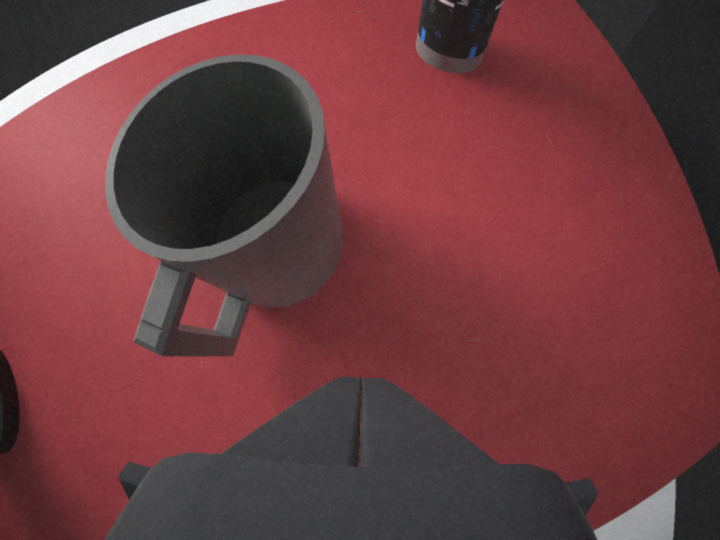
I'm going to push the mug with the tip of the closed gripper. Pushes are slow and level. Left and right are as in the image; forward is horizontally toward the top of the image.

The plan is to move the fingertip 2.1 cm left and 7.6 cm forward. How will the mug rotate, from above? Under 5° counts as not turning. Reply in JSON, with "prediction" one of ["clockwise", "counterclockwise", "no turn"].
{"prediction": "counterclockwise"}

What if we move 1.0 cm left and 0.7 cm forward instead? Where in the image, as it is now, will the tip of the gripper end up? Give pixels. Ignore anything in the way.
(330, 365)

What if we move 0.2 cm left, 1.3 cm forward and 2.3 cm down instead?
(357, 348)

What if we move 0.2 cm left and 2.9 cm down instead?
(356, 382)

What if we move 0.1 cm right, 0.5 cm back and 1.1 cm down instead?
(365, 399)
